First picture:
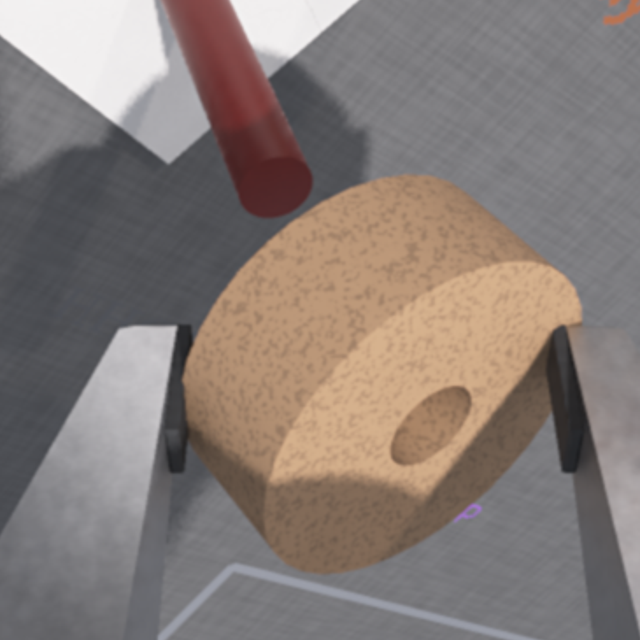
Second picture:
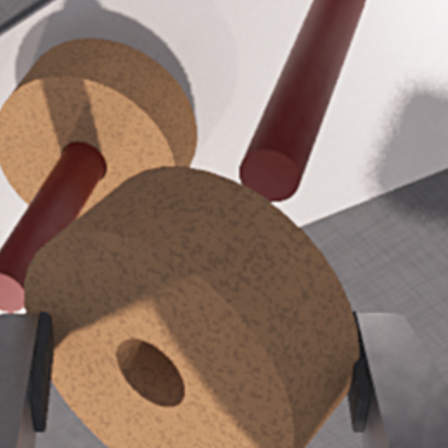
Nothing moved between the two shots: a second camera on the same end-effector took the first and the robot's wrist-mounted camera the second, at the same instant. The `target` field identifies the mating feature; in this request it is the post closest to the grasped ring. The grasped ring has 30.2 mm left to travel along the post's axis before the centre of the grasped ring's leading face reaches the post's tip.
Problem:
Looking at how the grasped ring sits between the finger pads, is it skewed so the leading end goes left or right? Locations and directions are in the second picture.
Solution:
Right

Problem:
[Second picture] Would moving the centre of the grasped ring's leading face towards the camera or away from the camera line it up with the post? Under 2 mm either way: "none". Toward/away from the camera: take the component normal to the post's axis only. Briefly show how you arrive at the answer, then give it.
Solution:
The second picture: leading end at (221, 301), post at (269, 176)
The first picture: leading end at (341, 333), post at (276, 188)
Let g be the gap along the axis, d the offset away from the second picture's camera, and s the offset to the right in the second picture
s ≈ 0.3 mm
In the second picture it looks 19.3 mm out along the axis: 0.61 g + 0.79 d = 19.3
In the first picture it looks 19.0 mm out along the axis: 0.66 g - 0.65 d - 0.38 s = 19.0
Solving: g = 30.1 mm, d = 1.2 mm
=> none
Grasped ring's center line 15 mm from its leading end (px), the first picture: (417, 411)
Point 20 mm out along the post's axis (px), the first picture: (317, 284)
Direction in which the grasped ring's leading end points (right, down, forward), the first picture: [-0.57, -0.59, 0.57]
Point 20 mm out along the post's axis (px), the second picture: (238, 252)
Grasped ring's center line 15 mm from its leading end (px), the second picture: (161, 362)
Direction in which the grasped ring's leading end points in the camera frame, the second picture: [0.57, -0.55, 0.61]
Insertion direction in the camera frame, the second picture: [0.29, -0.65, 0.70]
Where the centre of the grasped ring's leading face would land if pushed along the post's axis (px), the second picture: (269, 182)
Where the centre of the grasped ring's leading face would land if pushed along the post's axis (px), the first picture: (275, 181)
